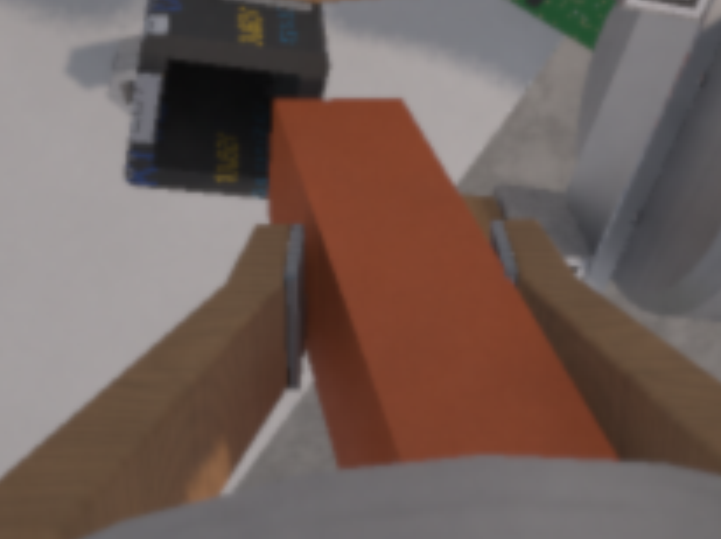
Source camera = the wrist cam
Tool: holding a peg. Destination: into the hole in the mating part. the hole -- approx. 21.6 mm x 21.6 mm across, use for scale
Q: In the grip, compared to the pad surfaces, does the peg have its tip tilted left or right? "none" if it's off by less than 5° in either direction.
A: Left
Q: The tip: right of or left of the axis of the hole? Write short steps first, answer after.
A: Tip at [332, 152], hole at [225, 121]
Gap along the axis ≈ 7.8 mm
Pushed straight in, it lands at [329, 125]
Its miss has a component of 103.1 px right
Scale that way ≈ 6.03 px/mm
Offset = 103.1 / 6.03 = 17.1 mm
=> Right
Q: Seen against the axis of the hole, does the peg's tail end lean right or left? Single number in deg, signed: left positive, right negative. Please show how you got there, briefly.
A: Tip at [332, 152]
50 mm back along its center line: [415, 349]
If it were straight, that would be at [363, 390]
The difference has a component of 52.6 px right
At about 8.18 px/mm, that's 52.6 / 8.18 = 6.4 mm
Its tail end leans asin(6.4 / 50) = 7° that way, so its tip points left
=> -7
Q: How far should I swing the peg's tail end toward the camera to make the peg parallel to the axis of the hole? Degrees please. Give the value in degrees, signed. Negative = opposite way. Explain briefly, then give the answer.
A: Tip at [332, 152]
50 mm back along its center line: [415, 349]
If it were straight, that would be at [363, 390]
The difference has a component of 31.5 px toward the camera
At about 5.83 px/mm, that's 31.5 / 5.83 = 5.4 mm
Its tail end leans asin(5.4 / 50) = 6° that way, so its tip points away from the camera
=> -6
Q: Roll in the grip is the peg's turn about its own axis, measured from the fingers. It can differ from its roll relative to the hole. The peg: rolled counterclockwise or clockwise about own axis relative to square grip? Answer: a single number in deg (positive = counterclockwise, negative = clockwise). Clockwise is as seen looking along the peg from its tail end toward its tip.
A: -6
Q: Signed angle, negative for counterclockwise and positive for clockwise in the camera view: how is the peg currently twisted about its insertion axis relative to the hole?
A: -6°
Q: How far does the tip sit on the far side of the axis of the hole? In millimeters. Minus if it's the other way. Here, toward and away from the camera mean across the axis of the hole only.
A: 2.1
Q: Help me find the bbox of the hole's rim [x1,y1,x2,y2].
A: [151, 57, 301, 180]
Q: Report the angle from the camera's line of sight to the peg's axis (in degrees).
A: 31°
